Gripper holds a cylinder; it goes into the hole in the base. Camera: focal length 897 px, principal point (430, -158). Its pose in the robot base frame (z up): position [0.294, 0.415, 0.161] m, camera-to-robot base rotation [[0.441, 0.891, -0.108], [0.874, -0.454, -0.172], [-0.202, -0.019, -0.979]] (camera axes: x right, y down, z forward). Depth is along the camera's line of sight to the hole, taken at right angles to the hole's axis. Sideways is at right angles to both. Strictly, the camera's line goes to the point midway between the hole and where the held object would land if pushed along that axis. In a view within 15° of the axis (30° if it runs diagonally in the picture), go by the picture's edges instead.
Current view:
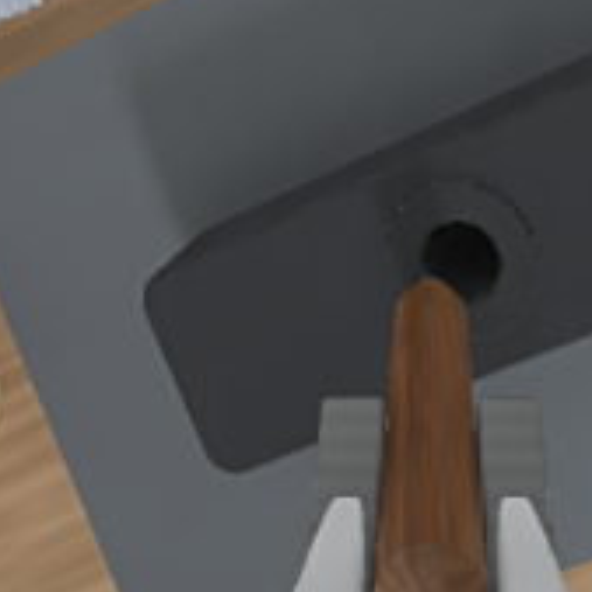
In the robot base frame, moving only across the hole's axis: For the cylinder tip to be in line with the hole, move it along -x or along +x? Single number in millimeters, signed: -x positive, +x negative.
3
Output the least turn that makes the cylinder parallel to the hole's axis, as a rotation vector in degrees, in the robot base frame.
[10, -6, 0]
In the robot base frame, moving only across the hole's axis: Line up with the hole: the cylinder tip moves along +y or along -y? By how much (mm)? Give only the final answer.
7 mm +y
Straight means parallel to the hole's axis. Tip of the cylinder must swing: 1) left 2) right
2
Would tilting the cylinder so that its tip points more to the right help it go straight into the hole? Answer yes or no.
yes
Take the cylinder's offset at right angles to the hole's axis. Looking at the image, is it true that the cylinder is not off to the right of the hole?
Yes
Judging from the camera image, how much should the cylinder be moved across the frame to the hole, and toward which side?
2 mm toward the right
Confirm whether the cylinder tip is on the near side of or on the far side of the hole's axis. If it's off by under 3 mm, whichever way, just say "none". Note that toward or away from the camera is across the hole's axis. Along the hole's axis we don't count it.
far side
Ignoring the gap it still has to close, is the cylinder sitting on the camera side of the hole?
No
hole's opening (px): (460, 261)
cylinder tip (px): (430, 297)
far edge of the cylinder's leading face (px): (423, 316)
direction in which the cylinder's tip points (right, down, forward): [0.00, 0.01, 1.00]
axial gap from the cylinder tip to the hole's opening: 1 mm
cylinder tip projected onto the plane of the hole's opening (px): (431, 295)
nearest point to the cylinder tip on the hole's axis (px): (459, 264)
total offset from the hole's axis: 8 mm
